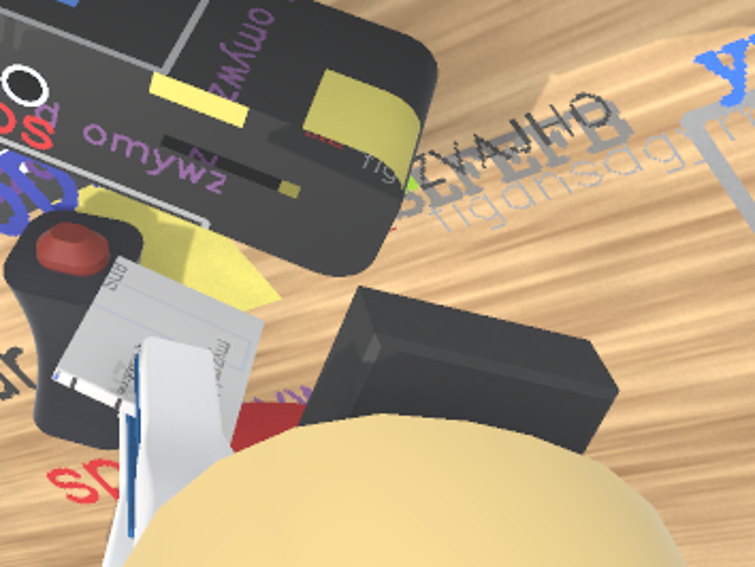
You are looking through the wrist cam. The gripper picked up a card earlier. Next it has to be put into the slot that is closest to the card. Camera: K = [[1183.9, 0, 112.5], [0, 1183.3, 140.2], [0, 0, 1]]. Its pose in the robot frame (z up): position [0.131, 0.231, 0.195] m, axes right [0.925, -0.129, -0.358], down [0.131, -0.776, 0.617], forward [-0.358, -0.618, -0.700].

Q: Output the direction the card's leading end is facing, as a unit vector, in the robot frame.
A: [-0.13, -0.31, -0.94]
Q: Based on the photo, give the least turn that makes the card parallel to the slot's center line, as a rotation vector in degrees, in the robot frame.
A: [18, -8, 0]
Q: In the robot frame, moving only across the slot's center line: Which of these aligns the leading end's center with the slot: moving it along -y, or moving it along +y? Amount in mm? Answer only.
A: 0.7 mm +y
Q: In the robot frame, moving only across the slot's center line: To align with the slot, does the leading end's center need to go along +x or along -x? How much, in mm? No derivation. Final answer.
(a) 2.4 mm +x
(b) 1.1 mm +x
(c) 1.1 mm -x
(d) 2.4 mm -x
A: d
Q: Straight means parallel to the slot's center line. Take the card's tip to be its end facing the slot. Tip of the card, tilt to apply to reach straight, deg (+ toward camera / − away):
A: 19.4°
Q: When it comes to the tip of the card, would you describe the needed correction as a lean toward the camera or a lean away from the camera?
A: Toward
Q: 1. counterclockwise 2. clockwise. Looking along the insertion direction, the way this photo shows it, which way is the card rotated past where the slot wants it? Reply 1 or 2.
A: 2
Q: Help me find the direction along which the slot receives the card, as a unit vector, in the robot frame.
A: [0.00, 0.00, -1.00]
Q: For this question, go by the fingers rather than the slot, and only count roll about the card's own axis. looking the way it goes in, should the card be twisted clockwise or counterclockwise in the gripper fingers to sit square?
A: counterclockwise
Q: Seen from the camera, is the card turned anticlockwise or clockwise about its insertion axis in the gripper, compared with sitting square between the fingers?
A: Clockwise
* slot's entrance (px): (229, 165)
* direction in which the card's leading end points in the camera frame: [0.26, -0.36, 0.90]
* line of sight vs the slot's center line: 44.1°
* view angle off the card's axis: 31.0°
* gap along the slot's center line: 29.1 mm
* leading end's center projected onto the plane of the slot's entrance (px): (243, 170)
